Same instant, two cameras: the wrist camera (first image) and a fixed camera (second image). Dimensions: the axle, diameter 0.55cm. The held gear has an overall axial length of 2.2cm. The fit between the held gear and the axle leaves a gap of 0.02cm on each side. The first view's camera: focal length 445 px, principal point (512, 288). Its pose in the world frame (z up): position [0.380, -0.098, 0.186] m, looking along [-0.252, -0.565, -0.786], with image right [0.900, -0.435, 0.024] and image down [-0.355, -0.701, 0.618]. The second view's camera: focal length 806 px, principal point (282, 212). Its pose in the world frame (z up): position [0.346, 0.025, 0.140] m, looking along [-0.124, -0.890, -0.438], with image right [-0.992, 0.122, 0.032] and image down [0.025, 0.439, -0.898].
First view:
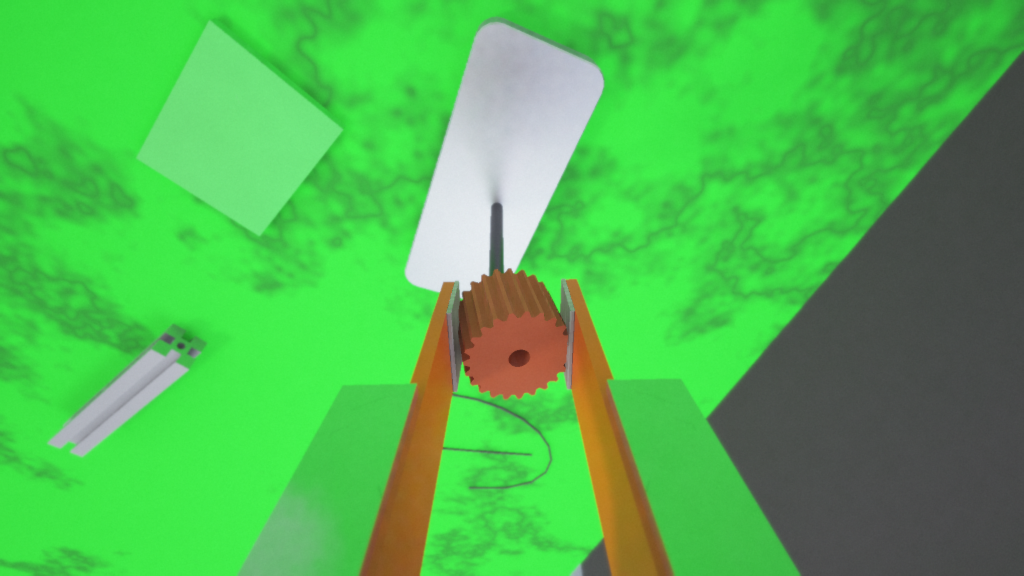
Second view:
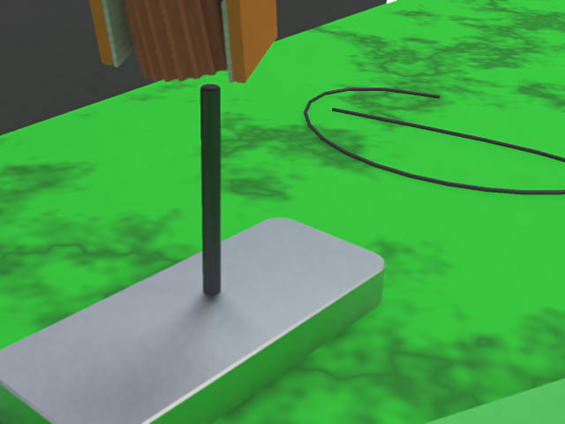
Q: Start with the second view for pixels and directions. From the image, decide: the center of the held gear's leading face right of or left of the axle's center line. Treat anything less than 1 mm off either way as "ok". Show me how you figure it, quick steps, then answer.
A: Leading end at (197, 60), axle at (210, 86)
Gap along the axis ≈ 7.1 mm
Pushed straight on, it lands at (198, 87)
Its miss has a component of 12.1 px left
Scale that way ≈ 3.87 px/mm
Offset = 12.1 / 3.87 = 3.1 mm
Final answer: Left

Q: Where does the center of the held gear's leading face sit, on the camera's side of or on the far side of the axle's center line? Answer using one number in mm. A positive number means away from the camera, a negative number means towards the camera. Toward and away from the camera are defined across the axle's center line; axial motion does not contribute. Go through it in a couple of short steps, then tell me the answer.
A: The second view: leading end at (197, 60), axle at (210, 86)
The first view: leading end at (503, 310), axle at (496, 301)
Let g be the gap along the axis, d the offset away from the second view's camera, and s the offset to the right in the second view
s ≈ -3.1 mm
In the second view it looks 6.5 mm out along the axis: 0.96 g + 0.3 d = 6.5
In the first view it looks 2.7 mm out along the axis: 0.64 g + 0.69 d + 0.33 s = 2.7
Solving: g = 7.2 mm, d = -1.2 mm
Final answer: -1.2

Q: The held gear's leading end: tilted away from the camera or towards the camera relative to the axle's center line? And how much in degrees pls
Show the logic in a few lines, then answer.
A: If it were straight, the held gear would be seen about 75° from end-on
It's seen about 73° from end-on
Its rear end leans 75 - 73 = 2° towards the camera, so its leading end points away from the camera
Final answer: Away, 2°

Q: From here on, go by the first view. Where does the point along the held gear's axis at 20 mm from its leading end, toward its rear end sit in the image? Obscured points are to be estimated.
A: (517, 352)

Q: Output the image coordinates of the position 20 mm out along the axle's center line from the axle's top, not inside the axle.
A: (496, 346)

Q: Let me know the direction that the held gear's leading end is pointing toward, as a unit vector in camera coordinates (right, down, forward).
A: [-0.20, -0.52, 0.83]

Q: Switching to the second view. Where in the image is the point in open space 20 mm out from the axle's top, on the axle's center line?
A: (209, 8)

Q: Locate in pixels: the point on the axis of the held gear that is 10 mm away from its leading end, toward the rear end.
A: (189, 22)

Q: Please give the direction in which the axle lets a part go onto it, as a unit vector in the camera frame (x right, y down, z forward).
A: [-0.03, 0.90, 0.44]

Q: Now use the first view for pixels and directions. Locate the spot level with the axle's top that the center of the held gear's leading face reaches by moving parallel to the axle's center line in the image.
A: (503, 295)

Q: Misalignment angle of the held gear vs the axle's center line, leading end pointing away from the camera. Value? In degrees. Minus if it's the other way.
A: 6

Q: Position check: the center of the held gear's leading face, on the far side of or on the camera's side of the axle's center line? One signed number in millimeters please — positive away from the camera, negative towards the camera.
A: -2.4

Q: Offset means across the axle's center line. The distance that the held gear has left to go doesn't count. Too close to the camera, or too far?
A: Too close.

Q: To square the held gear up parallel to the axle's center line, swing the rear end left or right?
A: Left

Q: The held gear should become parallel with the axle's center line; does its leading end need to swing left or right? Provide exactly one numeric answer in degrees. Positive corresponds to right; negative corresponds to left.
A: 10
